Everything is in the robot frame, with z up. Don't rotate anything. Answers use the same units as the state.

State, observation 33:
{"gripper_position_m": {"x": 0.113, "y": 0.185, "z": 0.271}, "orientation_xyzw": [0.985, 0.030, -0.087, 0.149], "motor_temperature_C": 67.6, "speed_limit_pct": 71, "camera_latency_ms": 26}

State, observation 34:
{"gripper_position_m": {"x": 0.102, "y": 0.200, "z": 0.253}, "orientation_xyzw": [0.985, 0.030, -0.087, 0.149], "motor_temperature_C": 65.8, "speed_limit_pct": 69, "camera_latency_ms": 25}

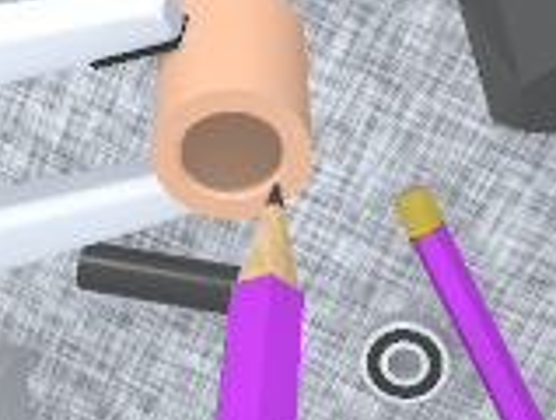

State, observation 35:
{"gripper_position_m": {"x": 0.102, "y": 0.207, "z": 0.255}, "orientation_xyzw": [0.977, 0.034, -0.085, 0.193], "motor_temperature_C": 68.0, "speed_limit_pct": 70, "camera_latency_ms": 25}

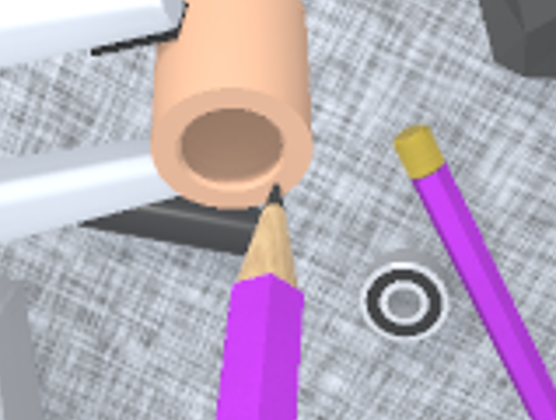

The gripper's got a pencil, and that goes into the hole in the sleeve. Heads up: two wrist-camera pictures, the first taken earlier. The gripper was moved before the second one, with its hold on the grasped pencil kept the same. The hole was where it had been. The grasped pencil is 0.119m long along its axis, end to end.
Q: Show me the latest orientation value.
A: [0.977, 0.034, -0.085, 0.193]

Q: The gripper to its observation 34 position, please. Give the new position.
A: {"x": 0.102, "y": 0.200, "z": 0.253}

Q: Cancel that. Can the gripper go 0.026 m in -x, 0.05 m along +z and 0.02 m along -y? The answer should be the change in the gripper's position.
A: {"x": -0.026, "y": -0.020, "z": 0.050}
